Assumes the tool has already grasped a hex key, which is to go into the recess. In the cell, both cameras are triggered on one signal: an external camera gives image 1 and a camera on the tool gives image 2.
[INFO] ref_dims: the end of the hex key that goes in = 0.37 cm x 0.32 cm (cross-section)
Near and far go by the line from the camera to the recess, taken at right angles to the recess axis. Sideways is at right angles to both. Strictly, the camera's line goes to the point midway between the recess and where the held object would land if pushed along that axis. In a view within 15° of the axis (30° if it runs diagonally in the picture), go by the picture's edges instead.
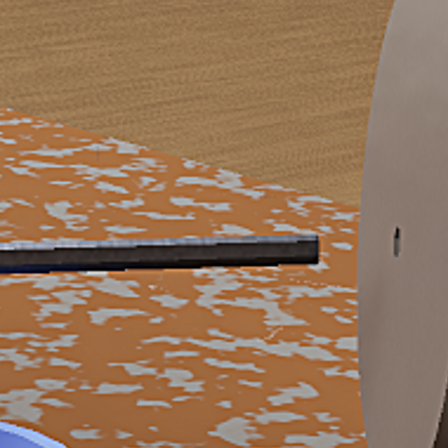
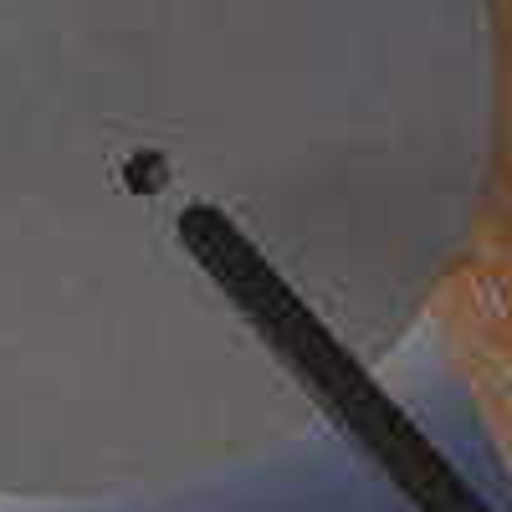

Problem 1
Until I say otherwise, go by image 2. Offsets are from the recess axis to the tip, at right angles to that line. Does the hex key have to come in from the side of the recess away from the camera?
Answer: Yes
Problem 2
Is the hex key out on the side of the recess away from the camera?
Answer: Yes
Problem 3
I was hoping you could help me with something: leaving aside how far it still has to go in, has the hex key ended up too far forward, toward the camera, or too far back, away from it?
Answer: back
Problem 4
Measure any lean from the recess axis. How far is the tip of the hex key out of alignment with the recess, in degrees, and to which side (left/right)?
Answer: 5 degrees, left
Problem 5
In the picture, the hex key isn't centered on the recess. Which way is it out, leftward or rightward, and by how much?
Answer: Rightward, 1.5 mm
